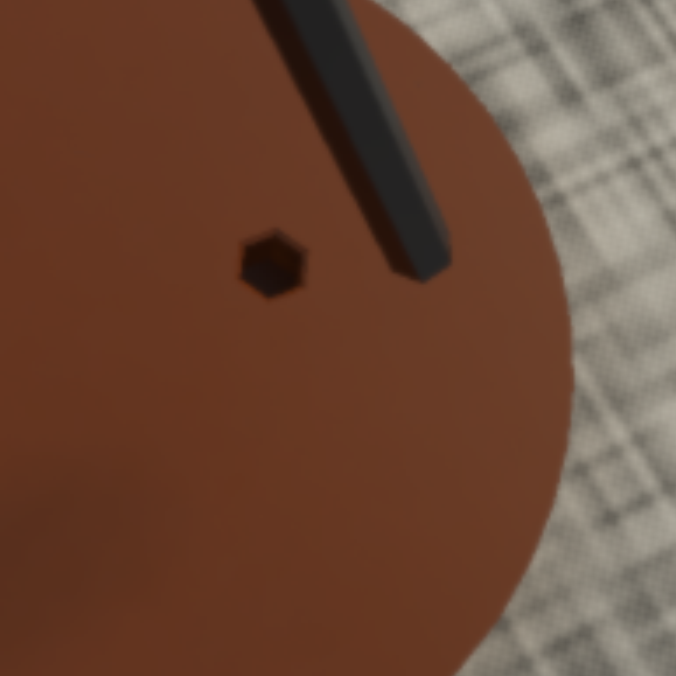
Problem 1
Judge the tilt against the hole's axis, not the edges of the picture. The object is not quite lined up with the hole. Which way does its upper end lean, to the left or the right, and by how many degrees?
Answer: To the left, 20°
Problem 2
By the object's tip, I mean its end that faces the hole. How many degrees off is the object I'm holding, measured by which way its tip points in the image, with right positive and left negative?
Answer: 20°
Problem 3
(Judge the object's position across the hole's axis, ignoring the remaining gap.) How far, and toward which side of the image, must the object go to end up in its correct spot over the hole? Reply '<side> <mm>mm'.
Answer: left 11.4mm
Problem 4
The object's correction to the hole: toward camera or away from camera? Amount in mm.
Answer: Away from camera, 6.0 mm.
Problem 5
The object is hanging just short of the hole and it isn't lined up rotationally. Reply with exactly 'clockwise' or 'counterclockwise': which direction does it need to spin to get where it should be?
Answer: clockwise
